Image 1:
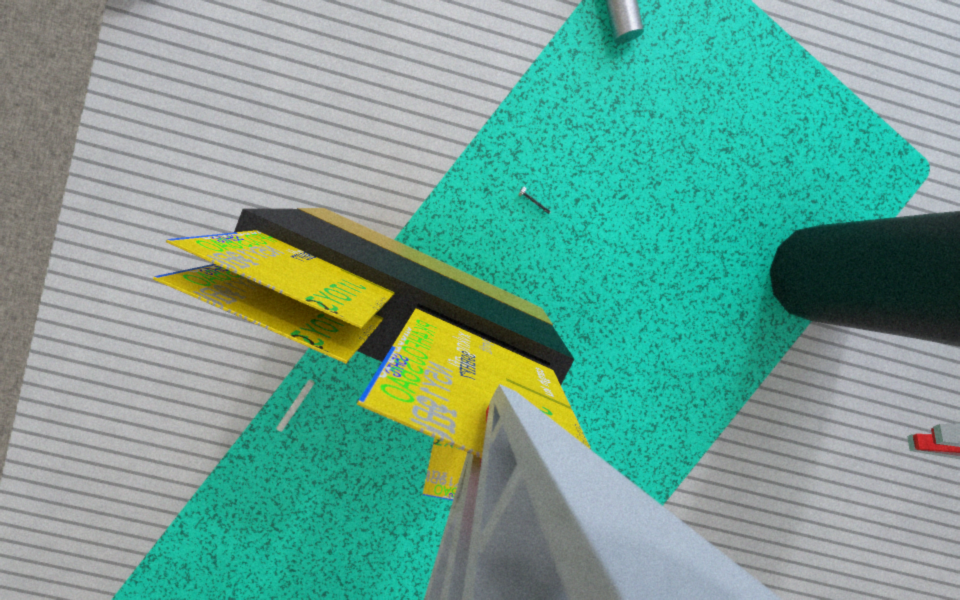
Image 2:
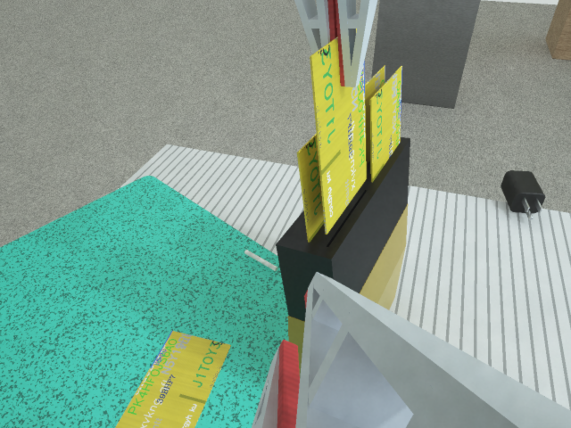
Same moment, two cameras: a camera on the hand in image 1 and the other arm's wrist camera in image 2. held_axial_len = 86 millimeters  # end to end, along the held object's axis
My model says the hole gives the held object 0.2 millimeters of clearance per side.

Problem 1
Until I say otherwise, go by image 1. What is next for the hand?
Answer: It's lined up and straight, so slide it straight in.
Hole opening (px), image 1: [484, 334]
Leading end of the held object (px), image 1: [484, 340]
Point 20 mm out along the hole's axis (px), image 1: [485, 350]
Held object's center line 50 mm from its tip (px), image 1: [487, 391]
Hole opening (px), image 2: [348, 216]
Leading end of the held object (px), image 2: [347, 204]
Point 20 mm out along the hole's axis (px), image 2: [346, 185]
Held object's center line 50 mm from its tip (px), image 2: [343, 116]
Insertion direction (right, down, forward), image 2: [0.12, 0.80, 0.58]
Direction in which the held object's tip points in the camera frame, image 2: [0.12, 0.81, 0.58]
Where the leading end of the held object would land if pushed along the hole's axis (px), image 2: [347, 216]
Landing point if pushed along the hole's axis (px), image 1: [484, 335]
